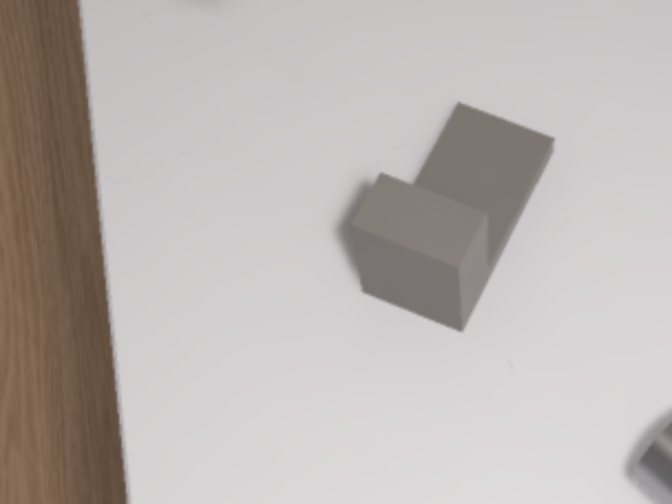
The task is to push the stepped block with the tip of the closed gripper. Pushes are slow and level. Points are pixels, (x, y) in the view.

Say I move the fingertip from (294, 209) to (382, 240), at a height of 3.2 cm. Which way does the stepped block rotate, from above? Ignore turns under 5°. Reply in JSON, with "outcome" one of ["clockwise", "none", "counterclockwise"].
{"outcome": "counterclockwise"}
